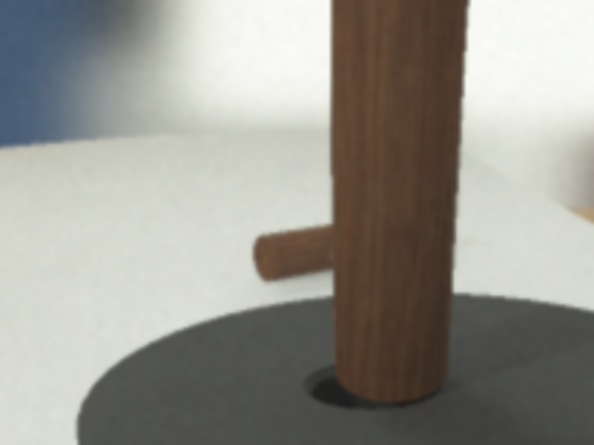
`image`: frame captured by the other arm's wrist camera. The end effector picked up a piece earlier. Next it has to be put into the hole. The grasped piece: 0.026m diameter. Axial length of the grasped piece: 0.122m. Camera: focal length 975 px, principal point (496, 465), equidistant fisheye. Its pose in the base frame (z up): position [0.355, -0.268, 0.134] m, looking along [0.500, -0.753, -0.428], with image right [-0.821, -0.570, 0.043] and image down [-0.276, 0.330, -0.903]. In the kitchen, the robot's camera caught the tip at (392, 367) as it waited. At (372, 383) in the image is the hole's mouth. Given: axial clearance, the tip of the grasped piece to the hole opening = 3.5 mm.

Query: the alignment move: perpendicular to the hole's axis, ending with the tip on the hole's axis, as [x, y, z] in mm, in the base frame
[2.9, 3.4, 0.0]
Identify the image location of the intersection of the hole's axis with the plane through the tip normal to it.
(372, 368)
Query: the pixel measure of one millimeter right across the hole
4.4
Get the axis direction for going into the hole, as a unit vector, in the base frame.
[0.00, 0.00, -1.00]
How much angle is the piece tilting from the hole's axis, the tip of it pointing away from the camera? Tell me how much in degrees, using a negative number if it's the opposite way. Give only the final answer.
+15
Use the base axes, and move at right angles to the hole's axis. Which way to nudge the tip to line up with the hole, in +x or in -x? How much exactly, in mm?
+x, 2.9 mm
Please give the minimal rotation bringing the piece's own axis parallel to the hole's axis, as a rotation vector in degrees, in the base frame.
[11, 10, 0]
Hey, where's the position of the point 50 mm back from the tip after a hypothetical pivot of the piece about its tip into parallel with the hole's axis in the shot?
(394, 148)
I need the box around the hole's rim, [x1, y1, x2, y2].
[311, 362, 434, 406]
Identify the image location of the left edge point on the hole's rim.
(311, 383)
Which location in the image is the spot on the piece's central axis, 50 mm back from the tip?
(395, 164)
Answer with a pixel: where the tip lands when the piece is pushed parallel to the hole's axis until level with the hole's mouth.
(392, 382)
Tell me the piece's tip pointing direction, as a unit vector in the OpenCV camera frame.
[-0.07, 0.76, 0.65]
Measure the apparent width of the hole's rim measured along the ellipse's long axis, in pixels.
123 px
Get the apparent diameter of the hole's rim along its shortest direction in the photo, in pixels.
44 px
